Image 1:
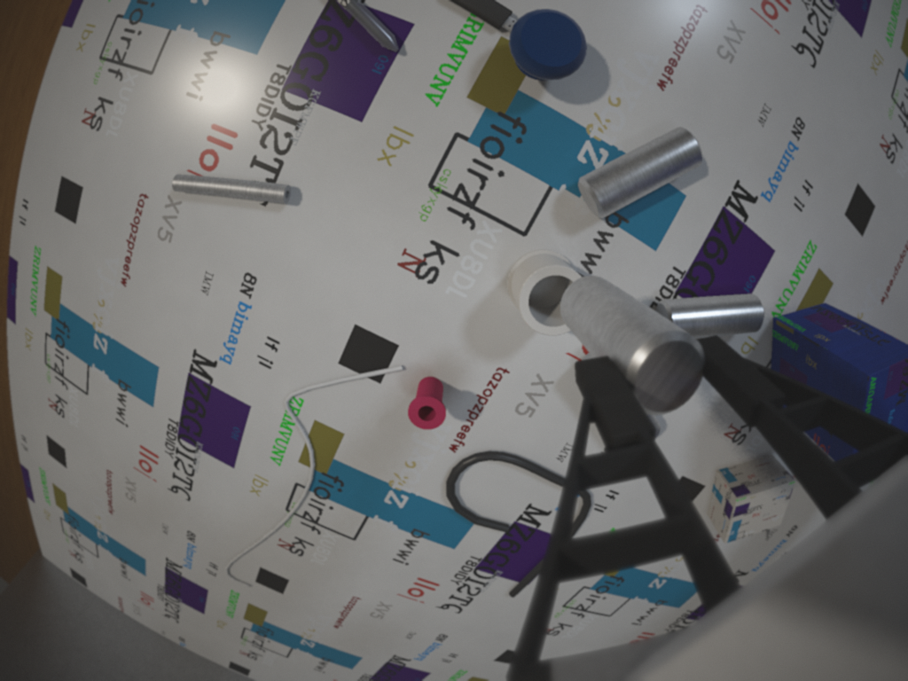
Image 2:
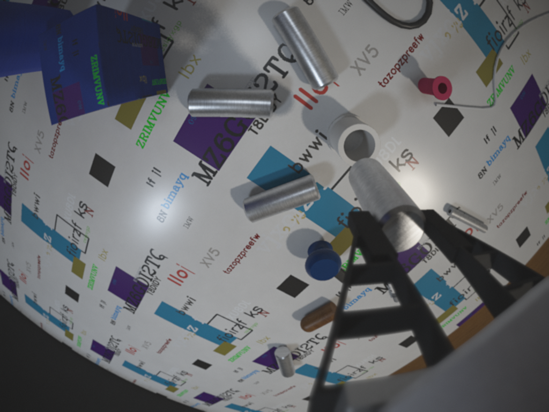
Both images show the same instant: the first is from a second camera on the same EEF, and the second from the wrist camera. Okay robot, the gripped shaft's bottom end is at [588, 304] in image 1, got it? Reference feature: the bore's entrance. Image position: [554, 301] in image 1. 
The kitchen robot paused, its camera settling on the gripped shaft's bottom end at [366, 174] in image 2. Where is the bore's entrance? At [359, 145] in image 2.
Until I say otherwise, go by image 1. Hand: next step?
Swing the gripped shaft's back end 3 degrees left, pivoting on its leading end. Shift the gripped shaft 5.1 mm left and 10.3 mm down in the image. Then slide it straight in.

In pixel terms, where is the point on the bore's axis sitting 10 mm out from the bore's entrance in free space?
[558, 307]

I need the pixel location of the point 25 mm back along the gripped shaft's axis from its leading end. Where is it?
[610, 323]

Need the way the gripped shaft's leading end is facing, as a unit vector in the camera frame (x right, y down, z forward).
[-0.04, -0.34, 0.94]

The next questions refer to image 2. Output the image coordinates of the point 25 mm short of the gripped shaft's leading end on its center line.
[376, 189]

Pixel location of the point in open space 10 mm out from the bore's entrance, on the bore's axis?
[363, 149]

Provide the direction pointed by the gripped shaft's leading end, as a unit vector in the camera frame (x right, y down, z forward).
[0.07, -0.45, 0.89]

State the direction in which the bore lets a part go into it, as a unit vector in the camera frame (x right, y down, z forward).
[0.01, -0.45, 0.89]

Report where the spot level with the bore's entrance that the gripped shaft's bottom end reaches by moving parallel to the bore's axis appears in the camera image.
[350, 156]

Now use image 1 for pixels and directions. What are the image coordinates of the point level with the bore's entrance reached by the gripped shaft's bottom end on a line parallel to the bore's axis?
[566, 281]

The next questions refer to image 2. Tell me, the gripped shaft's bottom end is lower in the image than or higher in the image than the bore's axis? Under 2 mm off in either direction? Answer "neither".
lower

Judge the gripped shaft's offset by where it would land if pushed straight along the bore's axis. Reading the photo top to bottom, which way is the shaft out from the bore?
Toward the bottom
